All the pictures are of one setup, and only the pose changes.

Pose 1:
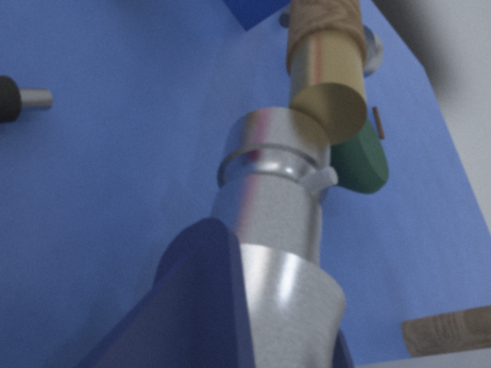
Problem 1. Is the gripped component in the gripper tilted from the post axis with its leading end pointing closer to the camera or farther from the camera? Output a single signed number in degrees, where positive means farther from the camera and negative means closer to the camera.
0
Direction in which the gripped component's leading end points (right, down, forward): [0.19, -0.74, 0.64]
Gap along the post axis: 0.9 mm

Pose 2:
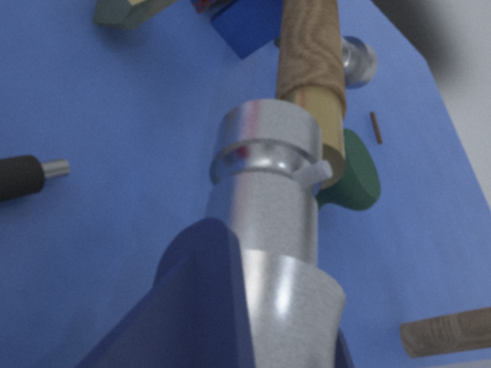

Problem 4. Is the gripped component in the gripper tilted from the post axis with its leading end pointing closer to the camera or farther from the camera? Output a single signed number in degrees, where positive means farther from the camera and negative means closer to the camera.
-3
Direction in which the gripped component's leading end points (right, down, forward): [0.14, -0.78, 0.60]
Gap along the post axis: 1.1 mm

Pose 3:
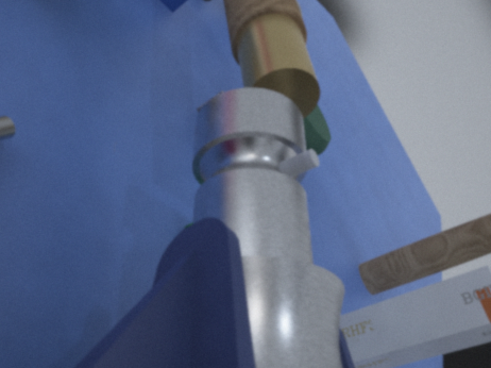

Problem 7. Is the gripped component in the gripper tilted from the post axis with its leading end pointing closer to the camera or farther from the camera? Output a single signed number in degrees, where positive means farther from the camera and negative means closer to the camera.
-3
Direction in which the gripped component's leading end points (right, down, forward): [0.02, -0.84, 0.55]
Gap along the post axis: 6.6 mm

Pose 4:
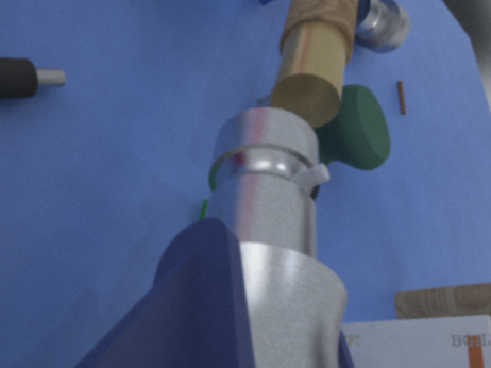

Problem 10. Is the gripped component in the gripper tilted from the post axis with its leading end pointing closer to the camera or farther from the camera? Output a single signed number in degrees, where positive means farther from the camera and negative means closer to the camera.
6
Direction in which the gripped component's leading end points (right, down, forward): [0.13, -0.74, 0.66]
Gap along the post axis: 16.3 mm

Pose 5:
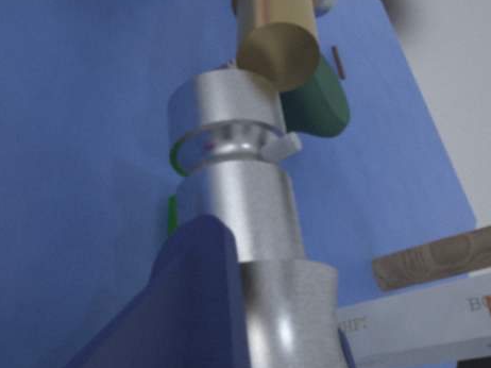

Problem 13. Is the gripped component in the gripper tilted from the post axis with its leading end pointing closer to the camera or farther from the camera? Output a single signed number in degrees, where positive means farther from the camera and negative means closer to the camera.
-9
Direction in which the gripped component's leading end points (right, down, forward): [-0.10, -0.89, 0.45]
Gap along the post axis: 5.2 mm
